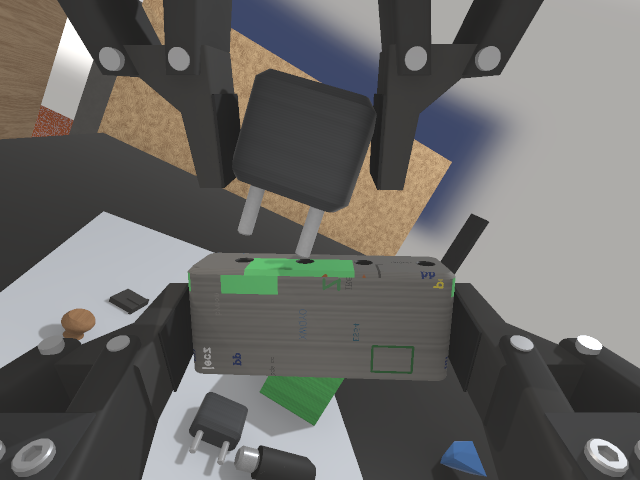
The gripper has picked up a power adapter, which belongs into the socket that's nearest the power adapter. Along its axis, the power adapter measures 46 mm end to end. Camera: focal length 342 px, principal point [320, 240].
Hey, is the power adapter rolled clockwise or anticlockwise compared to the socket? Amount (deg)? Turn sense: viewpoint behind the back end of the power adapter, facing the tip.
Clockwise, 12°
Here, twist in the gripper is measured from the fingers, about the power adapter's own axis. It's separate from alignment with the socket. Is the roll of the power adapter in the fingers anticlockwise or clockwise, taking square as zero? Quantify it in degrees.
Clockwise, 11°
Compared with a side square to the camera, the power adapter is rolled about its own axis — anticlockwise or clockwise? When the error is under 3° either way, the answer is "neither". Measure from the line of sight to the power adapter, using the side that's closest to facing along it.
Clockwise
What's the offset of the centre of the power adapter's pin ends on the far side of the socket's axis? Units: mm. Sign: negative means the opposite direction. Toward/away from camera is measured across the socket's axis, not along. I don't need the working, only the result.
-4
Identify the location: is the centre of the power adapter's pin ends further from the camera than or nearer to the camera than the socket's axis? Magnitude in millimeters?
Nearer, 4 mm
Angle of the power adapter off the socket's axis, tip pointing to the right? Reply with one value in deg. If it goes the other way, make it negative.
-18
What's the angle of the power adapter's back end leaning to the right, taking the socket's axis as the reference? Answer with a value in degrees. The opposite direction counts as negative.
18
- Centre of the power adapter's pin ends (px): [272, 244]
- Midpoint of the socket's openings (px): [274, 260]
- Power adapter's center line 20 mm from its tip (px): [292, 179]
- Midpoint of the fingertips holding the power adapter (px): [303, 179]
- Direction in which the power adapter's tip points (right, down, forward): [-0.31, 0.93, 0.18]
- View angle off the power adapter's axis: 76°
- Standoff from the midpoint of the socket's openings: 6 mm
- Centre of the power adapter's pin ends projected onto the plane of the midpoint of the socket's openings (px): [272, 264]
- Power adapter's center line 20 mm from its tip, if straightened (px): [271, 176]
